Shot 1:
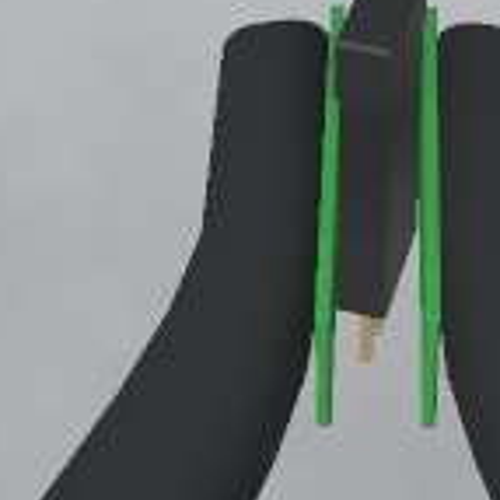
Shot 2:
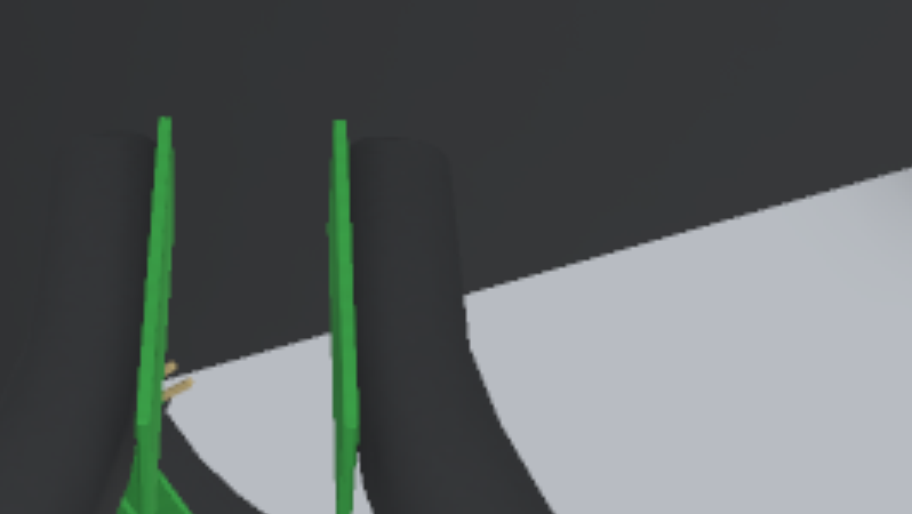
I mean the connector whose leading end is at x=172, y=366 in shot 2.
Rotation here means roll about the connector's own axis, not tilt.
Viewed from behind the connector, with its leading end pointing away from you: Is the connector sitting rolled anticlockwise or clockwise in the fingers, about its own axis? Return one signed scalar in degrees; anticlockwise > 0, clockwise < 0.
-14
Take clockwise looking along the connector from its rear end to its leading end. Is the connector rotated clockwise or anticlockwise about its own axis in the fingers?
clockwise
